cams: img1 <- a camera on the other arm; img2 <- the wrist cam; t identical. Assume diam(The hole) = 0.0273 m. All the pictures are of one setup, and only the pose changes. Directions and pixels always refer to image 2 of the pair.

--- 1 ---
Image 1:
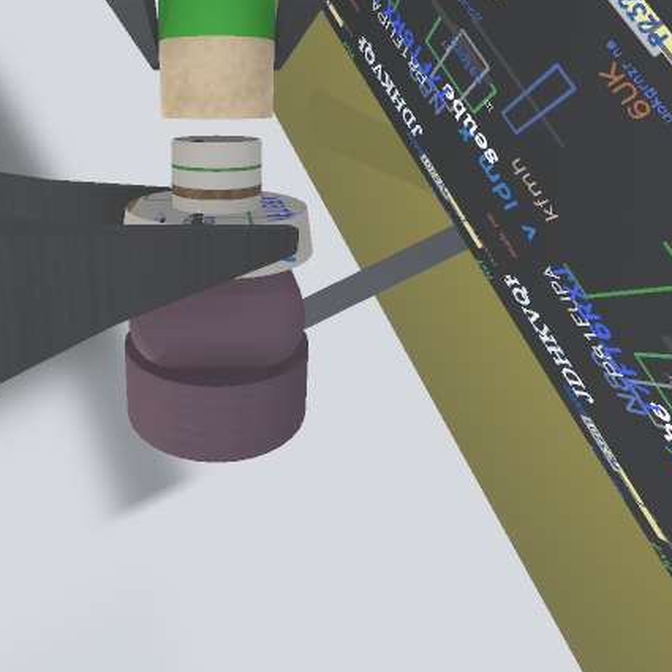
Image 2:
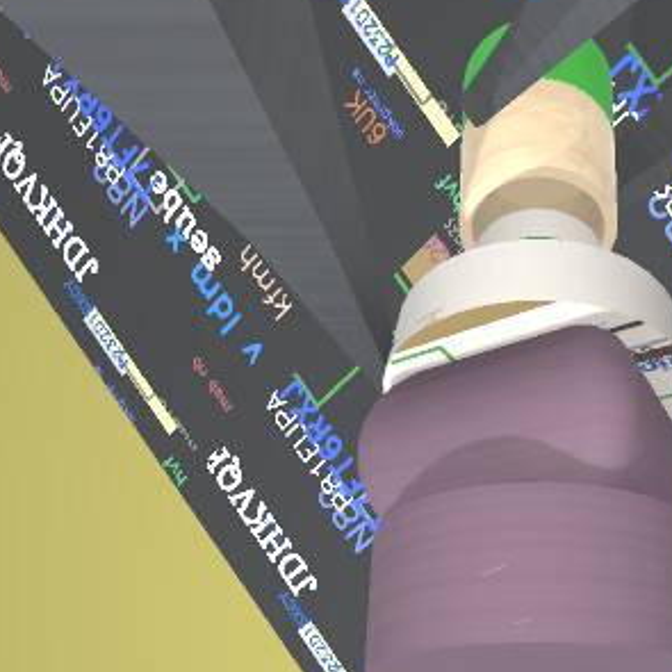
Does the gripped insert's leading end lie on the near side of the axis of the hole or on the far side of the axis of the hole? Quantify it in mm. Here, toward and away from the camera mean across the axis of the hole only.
0.0 mm
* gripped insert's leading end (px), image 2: [538, 258]
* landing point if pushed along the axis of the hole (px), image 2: [538, 232]

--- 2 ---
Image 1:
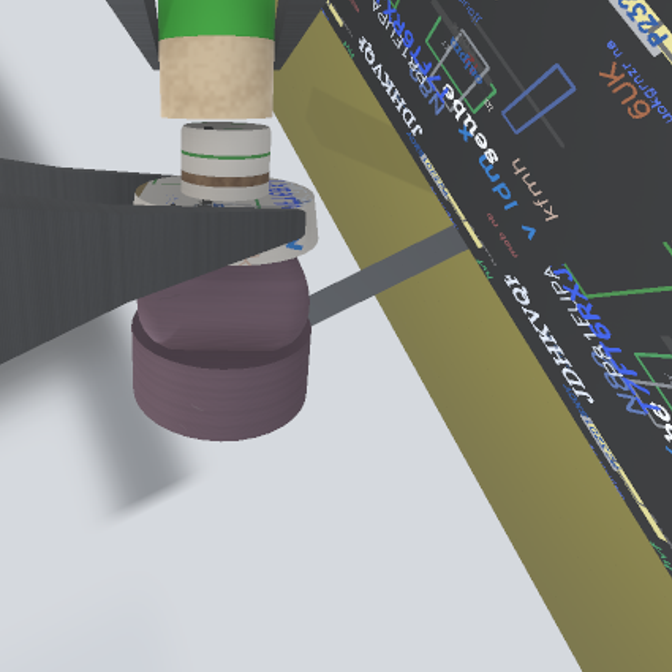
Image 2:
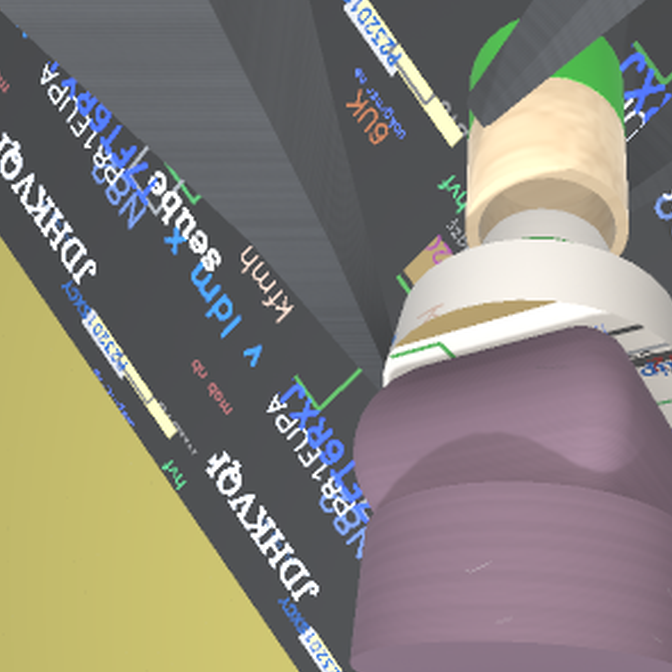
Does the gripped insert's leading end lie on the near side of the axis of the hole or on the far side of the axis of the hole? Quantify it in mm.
far side, 3.3 mm
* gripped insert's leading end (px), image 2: [545, 258]
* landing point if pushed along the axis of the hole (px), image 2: [545, 247]
